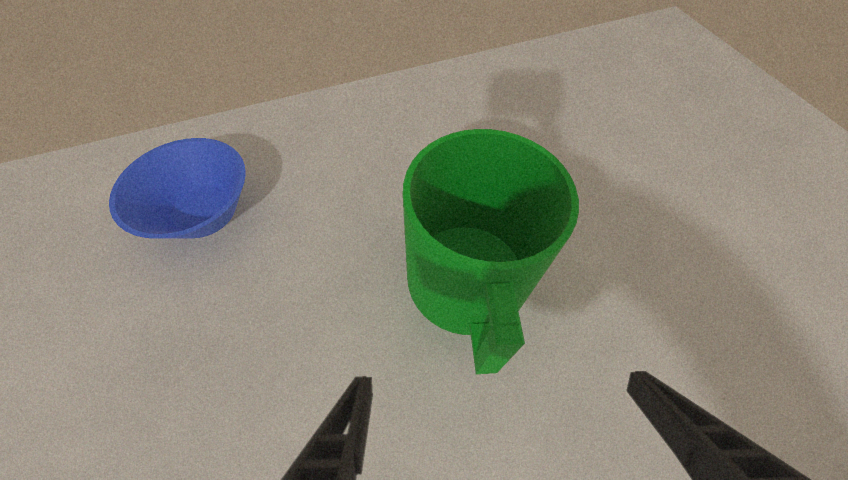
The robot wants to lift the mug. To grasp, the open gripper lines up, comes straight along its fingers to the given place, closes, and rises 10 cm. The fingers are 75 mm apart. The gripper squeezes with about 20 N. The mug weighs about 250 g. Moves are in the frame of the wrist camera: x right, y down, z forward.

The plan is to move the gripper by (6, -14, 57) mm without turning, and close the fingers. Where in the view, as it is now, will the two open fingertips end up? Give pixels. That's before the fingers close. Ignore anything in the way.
(403, 302) and (569, 300)

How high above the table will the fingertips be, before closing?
79 mm

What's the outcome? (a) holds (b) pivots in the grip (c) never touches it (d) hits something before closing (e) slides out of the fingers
a
